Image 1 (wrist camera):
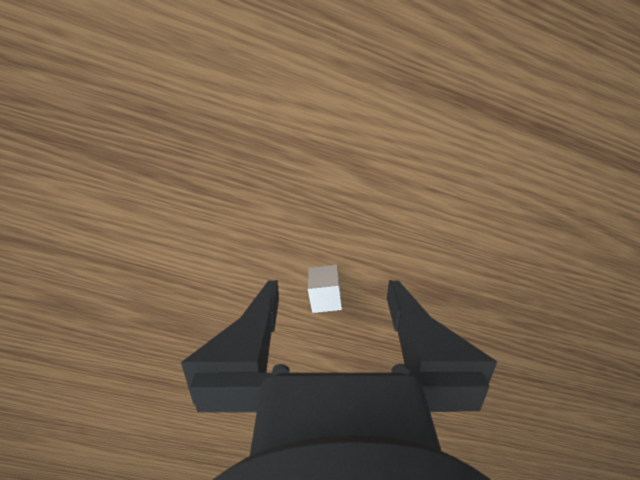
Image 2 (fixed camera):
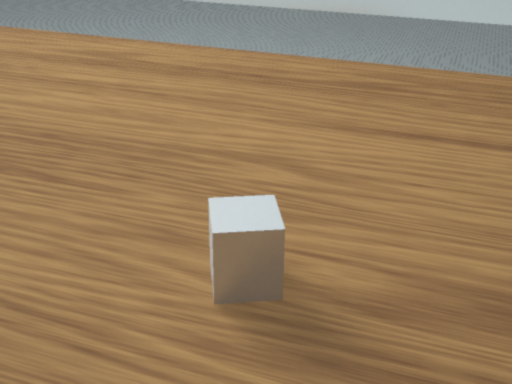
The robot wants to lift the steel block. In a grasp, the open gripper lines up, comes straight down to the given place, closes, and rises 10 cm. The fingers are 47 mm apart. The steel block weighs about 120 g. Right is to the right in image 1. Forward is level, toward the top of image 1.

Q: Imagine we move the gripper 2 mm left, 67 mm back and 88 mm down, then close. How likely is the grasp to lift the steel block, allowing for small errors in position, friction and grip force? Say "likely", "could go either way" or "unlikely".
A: could go either way

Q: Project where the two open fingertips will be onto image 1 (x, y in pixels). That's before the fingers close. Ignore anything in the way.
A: (293, 284) and (356, 284)
